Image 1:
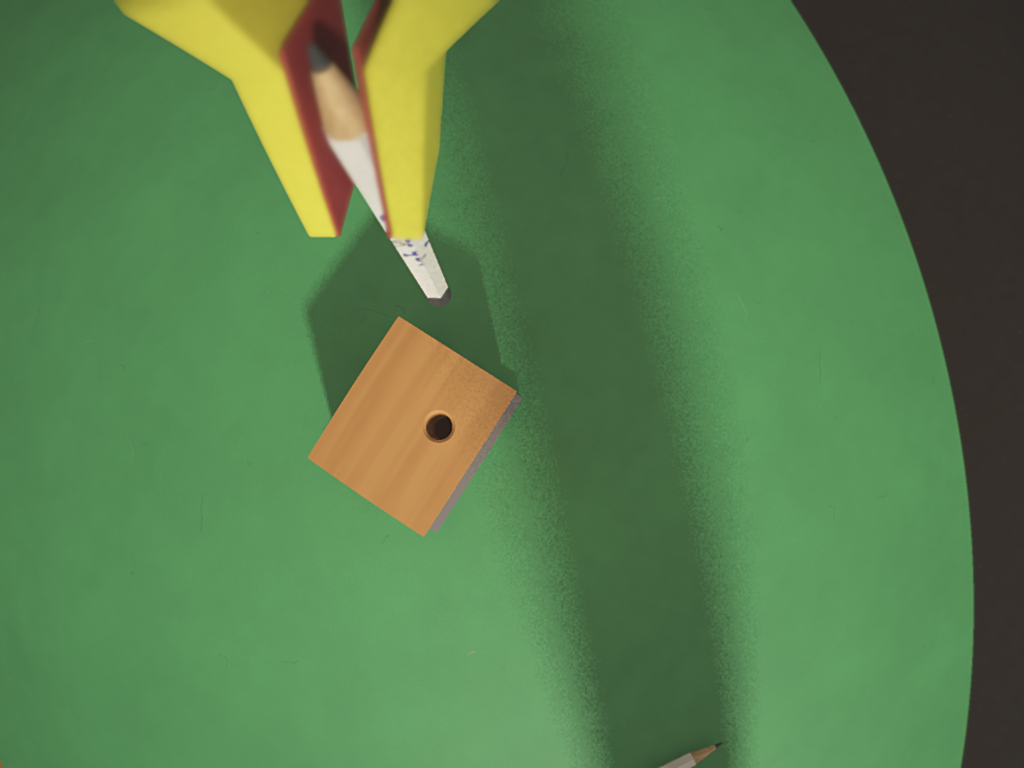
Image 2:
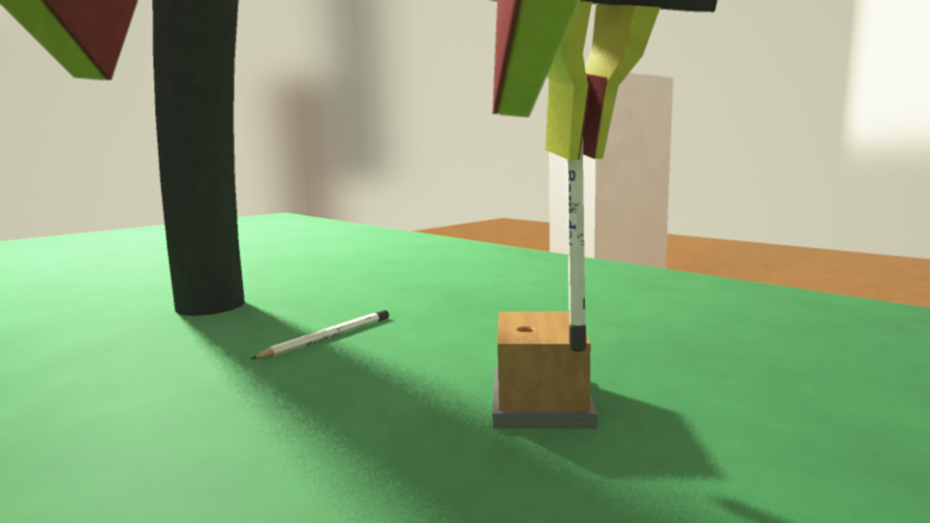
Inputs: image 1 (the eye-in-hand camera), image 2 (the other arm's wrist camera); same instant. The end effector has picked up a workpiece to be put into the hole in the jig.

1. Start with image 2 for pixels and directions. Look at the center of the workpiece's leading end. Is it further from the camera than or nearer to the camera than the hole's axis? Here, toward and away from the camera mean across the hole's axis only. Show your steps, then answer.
Leading end at [577, 349], hole at [525, 329]
Gap along the axis ≈ 1.3 mm
Pushed straight in, it lands at [577, 352]
Its miss has a component of 22.6 px nearer to the camera
Scale that way ≈ 0.75 px/mm
Offset = 22.6 / 0.75 = 30.1 mm
Final answer: nearer

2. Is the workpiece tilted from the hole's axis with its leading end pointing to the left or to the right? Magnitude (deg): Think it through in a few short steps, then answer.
Leading end at [577, 349]
50 mm back along its center line: [576, 230]
If it were straight, that would be at [578, 231]
The difference has a component of 2.4 px to the left
At about 2.53 px/mm, that's 2.4 / 2.53 = 0.9 mm
Its back end leans asin(0.9 / 50) = 1° that way, so its leading end points to the right
Final answer: 1 degree right

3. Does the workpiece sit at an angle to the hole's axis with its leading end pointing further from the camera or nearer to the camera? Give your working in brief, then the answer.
If it were straight, the workpiece would be seen about 70° from end-on
It's seen about 74° from end-on
Its back end leans 74 - 70 = 4° further from the camera, so its leading end points nearer to the camera
Final answer: nearer
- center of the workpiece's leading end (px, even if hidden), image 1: [439, 295]
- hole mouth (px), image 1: [438, 426]
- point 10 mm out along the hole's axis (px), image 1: [435, 425]
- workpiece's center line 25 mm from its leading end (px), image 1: [428, 273]
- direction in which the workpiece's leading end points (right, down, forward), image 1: [-0.02, 0.04, 1.00]
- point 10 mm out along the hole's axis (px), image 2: [525, 309]
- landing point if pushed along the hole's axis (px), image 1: [439, 296]
